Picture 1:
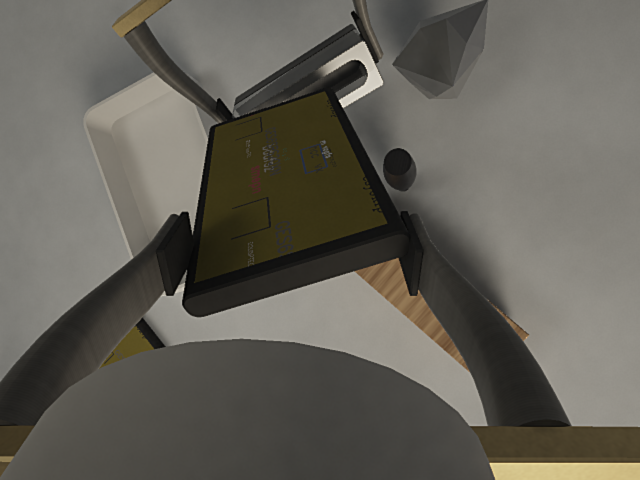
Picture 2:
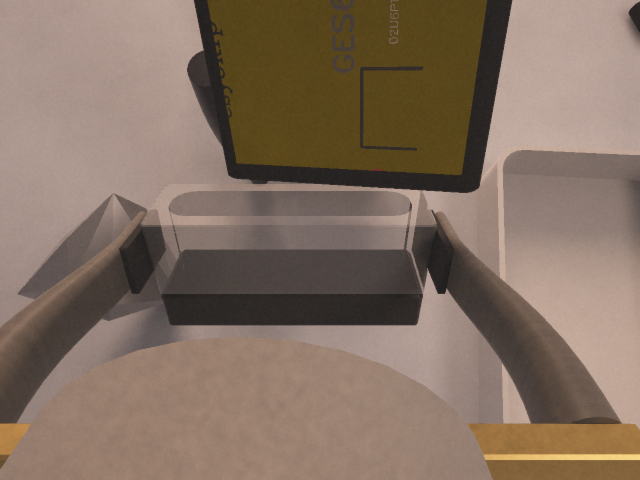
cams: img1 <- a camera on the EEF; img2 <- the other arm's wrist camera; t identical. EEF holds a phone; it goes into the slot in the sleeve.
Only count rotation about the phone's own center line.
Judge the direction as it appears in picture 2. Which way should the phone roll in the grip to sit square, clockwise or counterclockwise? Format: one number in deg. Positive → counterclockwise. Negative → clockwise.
-15
